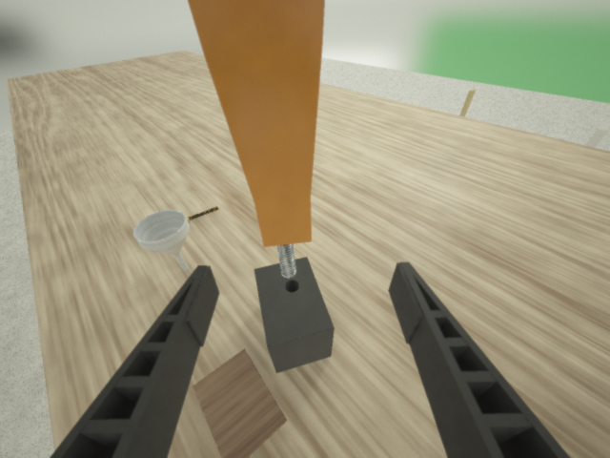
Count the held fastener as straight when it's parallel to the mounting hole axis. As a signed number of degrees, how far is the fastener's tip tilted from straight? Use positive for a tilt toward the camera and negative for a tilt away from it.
+5°
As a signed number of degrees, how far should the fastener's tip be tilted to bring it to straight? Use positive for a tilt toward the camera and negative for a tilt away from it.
-5°
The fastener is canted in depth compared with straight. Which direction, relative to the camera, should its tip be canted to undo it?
Away from the camera
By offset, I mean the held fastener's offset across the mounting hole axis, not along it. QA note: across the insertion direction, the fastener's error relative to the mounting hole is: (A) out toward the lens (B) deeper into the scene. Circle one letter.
A
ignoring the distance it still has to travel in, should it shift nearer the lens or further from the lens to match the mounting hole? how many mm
further from the lens, 2 mm
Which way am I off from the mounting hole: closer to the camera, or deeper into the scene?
Closer to the camera.
